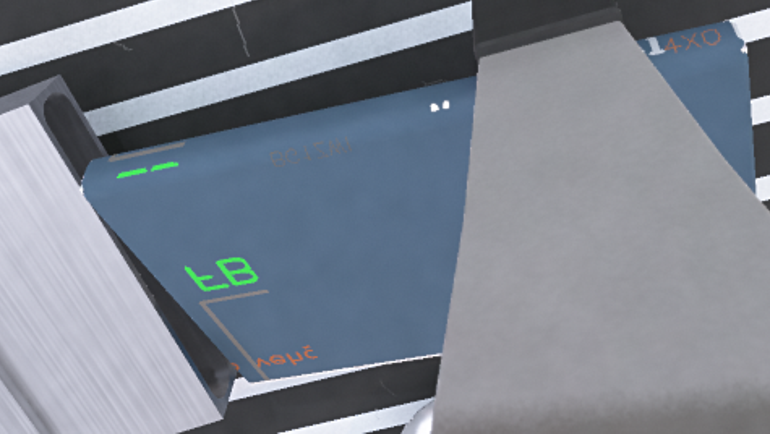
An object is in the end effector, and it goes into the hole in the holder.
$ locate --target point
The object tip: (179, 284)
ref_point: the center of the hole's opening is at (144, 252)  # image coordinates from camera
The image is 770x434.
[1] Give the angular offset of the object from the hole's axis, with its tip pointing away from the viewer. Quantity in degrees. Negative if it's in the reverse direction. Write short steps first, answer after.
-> If it were straight, the object would be seen about 61° from end-on
It's seen about 60° from end-on
Its rear end leans 61 - 60 = 1° toward the viewer, so its tip points away from the viewer
Answer: +1
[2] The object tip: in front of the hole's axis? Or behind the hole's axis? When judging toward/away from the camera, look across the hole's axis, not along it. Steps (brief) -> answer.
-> Tip at (179, 284), hole at (144, 252)
Gap along the axis ≈ 2.8 mm
Pushed straight in, it lands at (166, 288)
Its miss has a component of 11.9 px away from the viewer
Scale that way ≈ 2.92 px/mm
Offset = 11.9 / 2.92 = 4.1 mm
Answer: Behind
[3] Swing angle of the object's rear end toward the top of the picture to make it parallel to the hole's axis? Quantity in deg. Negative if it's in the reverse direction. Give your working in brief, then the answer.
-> Tip at (179, 284)
50 mm back along its center line: (438, 236)
If it were straight, that would be at (430, 199)
The difference has a component of 37.6 px toward the bottom of the picture
At about 5.84 px/mm, that's 37.6 / 5.84 = 6.4 mm
Its rear end leans asin(6.4 / 50) = 7° that way, so its tip points toward the top of the picture
Answer: +7
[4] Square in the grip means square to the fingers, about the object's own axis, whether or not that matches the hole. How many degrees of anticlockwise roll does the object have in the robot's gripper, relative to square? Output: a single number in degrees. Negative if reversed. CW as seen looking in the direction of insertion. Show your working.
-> Across its tip, its midline runs from (175, 300) to (183, 268)
Square in the fingers, that would run from (172, 296) to (186, 272)
So it's rolled about 19° anticlockwise
Answer: +19
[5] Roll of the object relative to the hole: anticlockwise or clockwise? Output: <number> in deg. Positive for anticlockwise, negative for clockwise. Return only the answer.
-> +19
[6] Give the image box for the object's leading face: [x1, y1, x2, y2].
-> [81, 164, 252, 377]
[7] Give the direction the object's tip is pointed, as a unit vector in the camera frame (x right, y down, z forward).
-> [-0.96, 0.22, 0.18]
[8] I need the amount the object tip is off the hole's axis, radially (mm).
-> 8.4 mm
